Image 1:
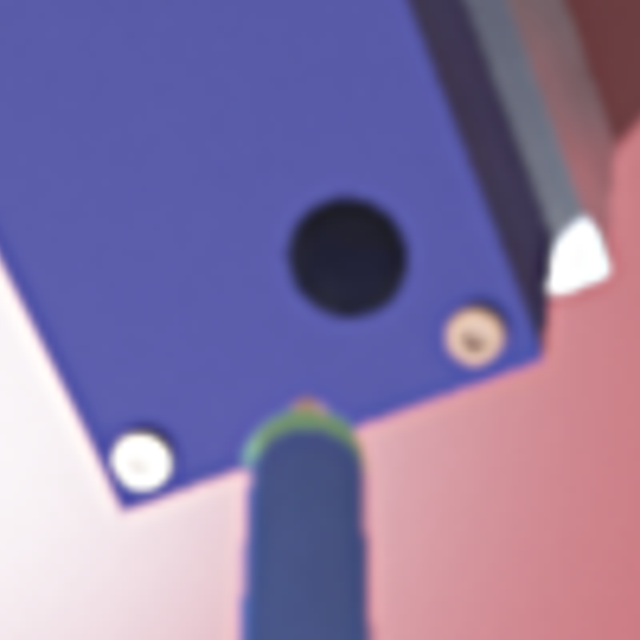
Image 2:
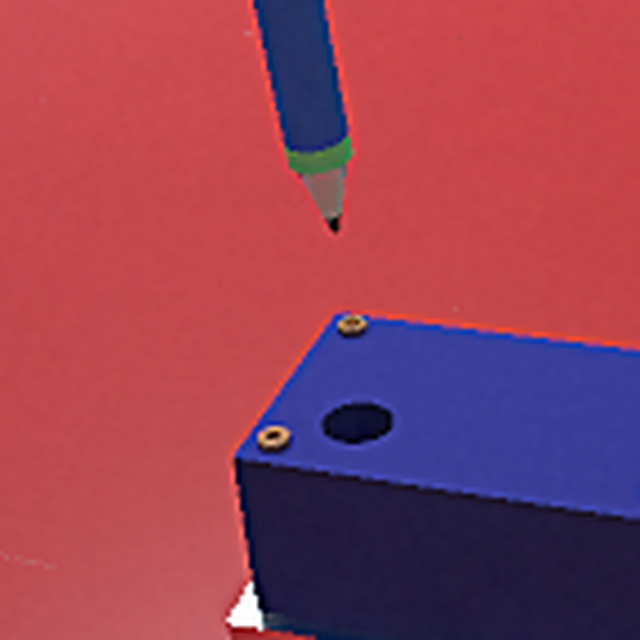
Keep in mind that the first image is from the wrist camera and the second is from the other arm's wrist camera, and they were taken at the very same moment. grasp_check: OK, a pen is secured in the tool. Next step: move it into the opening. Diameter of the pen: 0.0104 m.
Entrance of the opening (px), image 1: [347, 258]
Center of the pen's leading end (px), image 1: [307, 401]
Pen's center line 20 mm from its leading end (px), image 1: [306, 496]
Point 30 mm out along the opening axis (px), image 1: [311, 366]
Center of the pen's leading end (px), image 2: [335, 232]
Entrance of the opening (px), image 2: [357, 422]
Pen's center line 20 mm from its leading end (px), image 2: [313, 124]
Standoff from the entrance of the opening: 37.5 mm
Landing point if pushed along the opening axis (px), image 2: [353, 423]
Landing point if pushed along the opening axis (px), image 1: [353, 261]

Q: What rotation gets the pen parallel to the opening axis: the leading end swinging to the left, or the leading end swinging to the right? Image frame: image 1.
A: Right

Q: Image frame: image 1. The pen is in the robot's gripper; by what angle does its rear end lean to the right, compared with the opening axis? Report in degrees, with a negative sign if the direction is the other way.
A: +6.9
